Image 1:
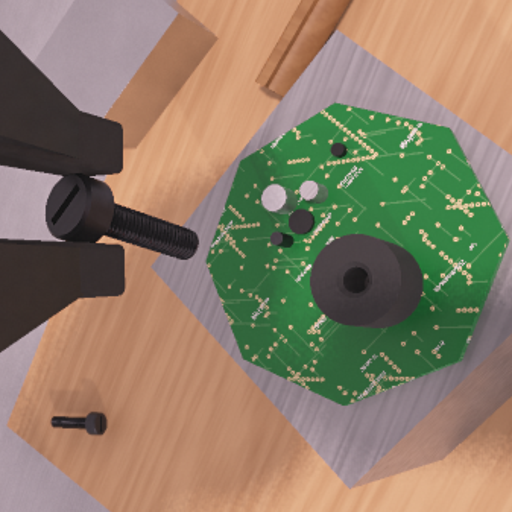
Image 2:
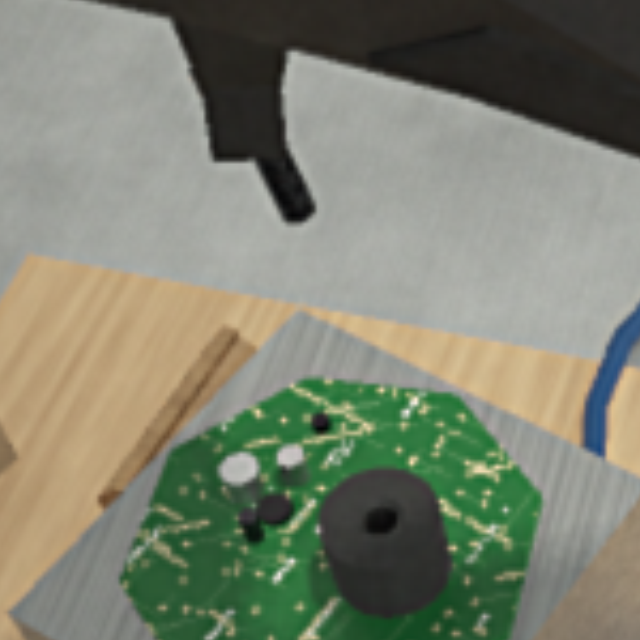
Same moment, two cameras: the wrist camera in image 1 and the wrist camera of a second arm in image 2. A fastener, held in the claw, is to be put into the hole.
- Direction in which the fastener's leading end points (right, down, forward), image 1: [0.74, 0.20, 0.64]
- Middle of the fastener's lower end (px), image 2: (299, 213)
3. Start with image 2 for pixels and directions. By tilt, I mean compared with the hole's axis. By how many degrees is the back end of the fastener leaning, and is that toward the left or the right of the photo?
9°, toward the left.
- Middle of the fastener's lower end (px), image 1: (187, 245)
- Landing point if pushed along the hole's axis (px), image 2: (383, 517)
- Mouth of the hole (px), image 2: (379, 517)
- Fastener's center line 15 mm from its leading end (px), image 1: (119, 222)
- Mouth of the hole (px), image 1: (354, 279)
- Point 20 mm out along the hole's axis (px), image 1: (317, 272)
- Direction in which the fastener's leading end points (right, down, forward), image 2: [0.20, 0.60, 0.77]
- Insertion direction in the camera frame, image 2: [0.01, 0.55, 0.84]
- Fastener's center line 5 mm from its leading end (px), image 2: (285, 184)
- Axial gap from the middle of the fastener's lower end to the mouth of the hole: 72 mm
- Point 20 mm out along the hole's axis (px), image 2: (359, 445)
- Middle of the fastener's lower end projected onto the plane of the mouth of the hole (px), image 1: (356, 280)
